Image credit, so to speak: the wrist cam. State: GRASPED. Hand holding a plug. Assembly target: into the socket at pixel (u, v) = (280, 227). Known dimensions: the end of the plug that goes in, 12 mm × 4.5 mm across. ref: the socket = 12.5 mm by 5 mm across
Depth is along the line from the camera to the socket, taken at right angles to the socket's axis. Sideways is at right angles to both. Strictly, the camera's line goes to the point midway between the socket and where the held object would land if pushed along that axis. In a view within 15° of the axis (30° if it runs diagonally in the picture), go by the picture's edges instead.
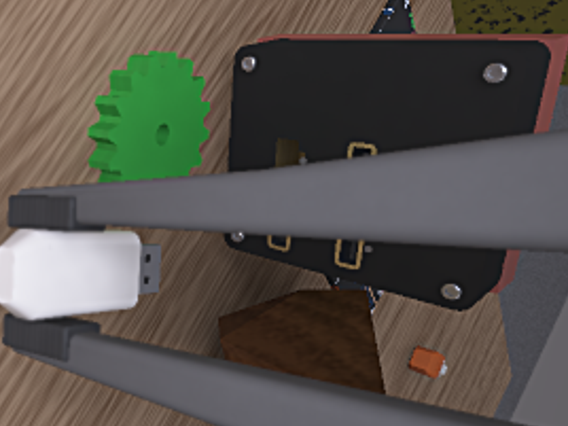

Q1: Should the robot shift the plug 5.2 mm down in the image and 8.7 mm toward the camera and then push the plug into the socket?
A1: Not yet. That move goes the wrong way. Tilt the plug's back end 12° down in the image and 12° away from the camera, pivoting on its tip. Twist it 10° clockwise, as seen from its back end. Shift the plug 5.2 mm down in the image and 8.7 mm away from the camera. Then guide it straight in.
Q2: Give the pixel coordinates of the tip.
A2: (153, 267)
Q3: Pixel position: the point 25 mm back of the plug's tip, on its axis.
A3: (88, 271)
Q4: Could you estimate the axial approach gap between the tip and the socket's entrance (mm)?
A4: 67.2 mm
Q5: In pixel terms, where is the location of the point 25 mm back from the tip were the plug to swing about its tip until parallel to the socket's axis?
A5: (82, 300)
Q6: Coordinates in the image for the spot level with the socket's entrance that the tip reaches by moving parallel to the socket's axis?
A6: (294, 202)
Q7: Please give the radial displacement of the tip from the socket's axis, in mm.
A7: 10.1 mm
